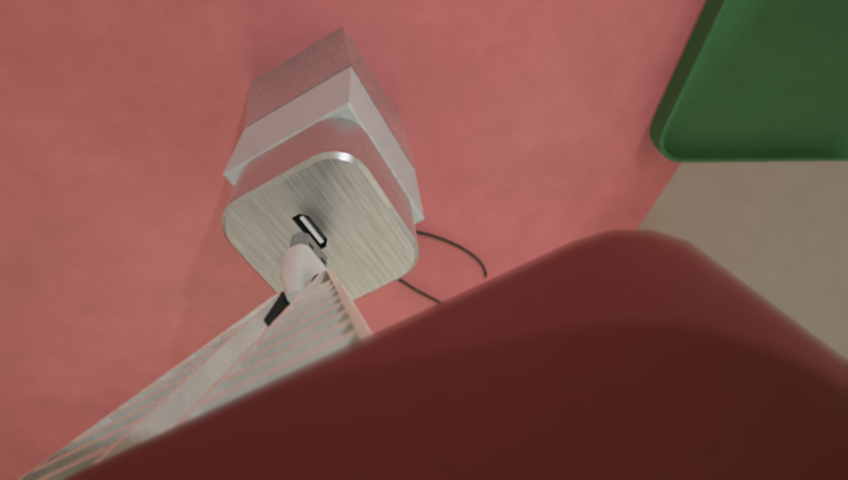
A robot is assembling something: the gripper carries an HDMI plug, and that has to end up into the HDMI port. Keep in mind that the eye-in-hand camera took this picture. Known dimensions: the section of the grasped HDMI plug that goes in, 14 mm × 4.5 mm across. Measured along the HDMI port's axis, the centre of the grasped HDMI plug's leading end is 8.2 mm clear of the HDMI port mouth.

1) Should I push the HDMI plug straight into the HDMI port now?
Not yet. Move the HDMI plug 0.8 mm left and 0.8 mm to the near side. Then push it straight in.
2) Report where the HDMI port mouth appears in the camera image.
(311, 231)
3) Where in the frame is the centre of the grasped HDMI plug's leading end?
(311, 248)
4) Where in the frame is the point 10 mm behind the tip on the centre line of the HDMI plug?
(309, 268)
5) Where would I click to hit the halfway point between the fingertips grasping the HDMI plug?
(306, 289)
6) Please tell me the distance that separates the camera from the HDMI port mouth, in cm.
16.8 cm
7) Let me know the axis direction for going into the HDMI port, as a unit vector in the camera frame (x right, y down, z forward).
[-0.10, -0.55, 0.83]
